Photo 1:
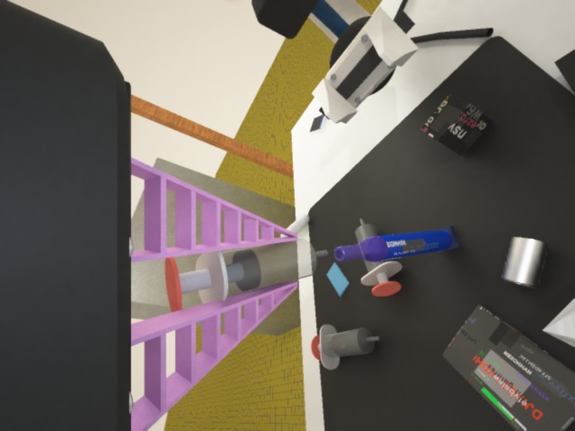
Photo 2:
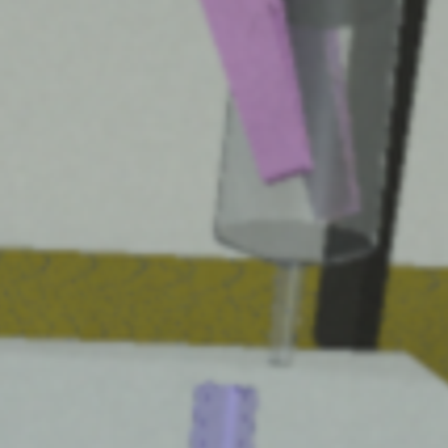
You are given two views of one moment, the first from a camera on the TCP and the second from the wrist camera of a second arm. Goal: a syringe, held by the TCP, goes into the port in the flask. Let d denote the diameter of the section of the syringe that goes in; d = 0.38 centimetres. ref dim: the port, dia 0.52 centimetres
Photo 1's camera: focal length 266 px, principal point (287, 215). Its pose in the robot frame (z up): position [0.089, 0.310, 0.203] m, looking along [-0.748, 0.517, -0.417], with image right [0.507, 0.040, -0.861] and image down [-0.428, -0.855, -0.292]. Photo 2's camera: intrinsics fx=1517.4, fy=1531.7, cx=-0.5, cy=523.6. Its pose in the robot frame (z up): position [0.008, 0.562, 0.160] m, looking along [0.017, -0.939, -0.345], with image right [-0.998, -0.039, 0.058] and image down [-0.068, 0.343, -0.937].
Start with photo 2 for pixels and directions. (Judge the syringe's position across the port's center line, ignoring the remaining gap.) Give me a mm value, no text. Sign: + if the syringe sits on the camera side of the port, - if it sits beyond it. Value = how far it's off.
2

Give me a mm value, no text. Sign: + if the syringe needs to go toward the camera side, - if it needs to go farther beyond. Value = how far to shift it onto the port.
-2

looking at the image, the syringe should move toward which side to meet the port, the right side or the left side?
the left side

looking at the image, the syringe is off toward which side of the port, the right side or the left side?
the right side

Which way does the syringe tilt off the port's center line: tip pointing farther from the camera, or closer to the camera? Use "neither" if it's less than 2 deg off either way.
closer

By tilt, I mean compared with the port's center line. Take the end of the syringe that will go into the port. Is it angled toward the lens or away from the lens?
Toward the lens

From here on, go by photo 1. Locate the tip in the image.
(326, 252)

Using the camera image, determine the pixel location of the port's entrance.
(338, 254)

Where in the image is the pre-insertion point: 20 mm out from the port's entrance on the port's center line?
(310, 258)

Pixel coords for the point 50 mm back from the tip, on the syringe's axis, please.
(246, 269)

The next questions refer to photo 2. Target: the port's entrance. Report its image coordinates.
(226, 386)

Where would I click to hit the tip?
(280, 364)

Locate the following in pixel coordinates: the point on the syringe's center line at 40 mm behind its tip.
(313, 55)

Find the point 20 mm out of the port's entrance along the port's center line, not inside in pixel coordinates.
(240, 232)

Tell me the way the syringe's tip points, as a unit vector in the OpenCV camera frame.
[-0.11, 0.99, -0.05]

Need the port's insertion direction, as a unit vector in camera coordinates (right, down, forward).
[-0.09, 1.00, 0.01]

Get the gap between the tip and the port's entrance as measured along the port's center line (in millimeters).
3 mm

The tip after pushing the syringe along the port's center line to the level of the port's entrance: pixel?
(278, 389)

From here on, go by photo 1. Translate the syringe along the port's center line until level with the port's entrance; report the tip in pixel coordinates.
(330, 252)

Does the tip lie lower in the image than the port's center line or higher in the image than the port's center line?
higher

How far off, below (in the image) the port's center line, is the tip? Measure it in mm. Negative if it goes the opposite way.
-2
